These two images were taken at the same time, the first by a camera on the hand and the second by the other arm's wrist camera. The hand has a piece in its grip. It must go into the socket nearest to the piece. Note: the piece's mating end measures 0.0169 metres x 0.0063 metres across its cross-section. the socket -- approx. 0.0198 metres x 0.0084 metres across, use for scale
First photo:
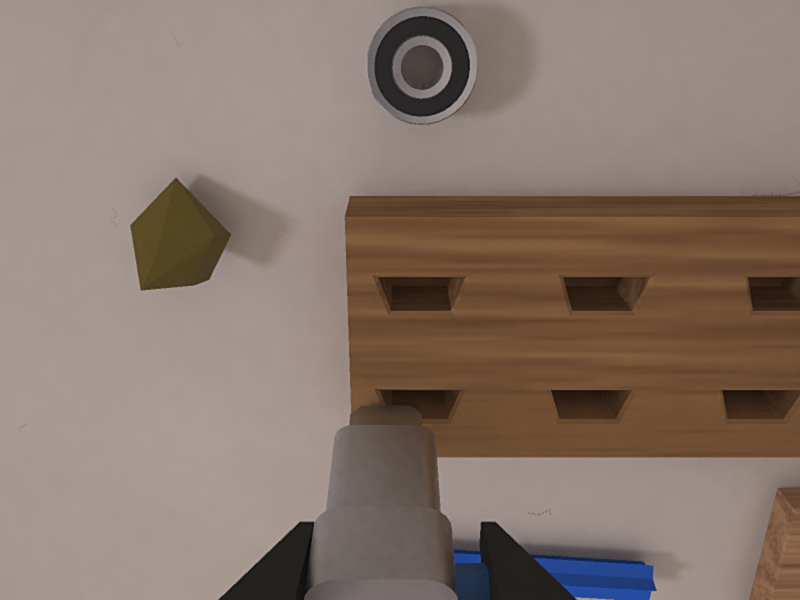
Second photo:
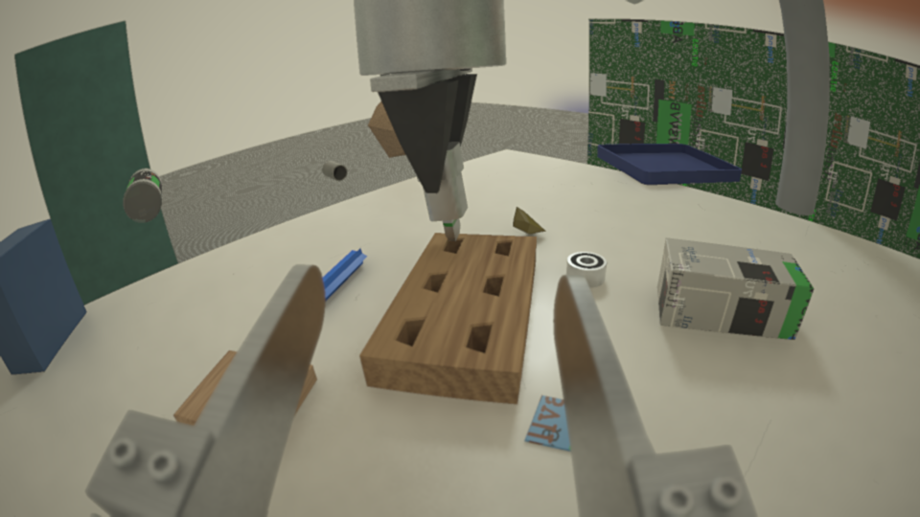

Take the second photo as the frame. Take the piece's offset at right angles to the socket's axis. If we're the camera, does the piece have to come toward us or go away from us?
toward us
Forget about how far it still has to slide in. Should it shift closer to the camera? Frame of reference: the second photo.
Yes
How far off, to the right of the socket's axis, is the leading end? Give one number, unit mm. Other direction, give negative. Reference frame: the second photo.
1.1
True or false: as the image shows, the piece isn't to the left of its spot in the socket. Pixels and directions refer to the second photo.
True
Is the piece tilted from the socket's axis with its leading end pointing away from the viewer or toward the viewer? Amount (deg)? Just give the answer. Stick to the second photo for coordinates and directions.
toward, 2 degrees
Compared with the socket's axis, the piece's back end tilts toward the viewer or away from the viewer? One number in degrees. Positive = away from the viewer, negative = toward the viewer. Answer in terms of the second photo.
2
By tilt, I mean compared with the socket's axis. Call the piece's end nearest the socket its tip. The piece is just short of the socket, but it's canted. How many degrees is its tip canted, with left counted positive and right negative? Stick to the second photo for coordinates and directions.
-7°
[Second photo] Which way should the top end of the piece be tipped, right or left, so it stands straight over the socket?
It should be tipped right.
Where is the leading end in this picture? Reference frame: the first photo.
(386, 412)
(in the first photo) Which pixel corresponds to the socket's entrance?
(419, 406)
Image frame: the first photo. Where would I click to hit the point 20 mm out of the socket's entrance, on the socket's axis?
(422, 457)
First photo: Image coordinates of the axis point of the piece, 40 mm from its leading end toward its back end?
(383, 550)
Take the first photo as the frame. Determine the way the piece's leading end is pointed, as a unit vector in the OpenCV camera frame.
[0.00, -0.52, 0.85]
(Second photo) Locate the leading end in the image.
(454, 237)
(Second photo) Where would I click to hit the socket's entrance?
(452, 245)
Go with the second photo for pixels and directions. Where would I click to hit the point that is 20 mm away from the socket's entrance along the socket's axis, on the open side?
(450, 213)
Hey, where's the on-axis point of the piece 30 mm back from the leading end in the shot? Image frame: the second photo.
(444, 190)
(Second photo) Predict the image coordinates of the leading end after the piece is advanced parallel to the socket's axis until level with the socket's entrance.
(454, 239)
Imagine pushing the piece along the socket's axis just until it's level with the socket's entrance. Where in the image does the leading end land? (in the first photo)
(386, 409)
